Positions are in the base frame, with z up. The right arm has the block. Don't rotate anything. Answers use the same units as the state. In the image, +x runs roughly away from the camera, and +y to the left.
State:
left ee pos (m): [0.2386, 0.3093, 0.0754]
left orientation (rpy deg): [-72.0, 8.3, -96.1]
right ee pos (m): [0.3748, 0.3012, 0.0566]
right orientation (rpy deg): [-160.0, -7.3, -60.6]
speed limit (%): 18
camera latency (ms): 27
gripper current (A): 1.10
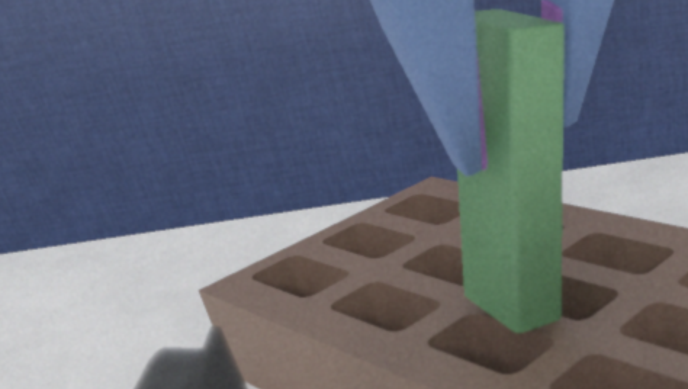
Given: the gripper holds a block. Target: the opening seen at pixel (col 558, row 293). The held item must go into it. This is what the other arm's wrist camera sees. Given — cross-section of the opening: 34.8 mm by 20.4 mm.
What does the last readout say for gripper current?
1.10 A

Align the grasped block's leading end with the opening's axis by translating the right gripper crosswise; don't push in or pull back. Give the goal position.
[0.3824, 0.2868, 0.0566]
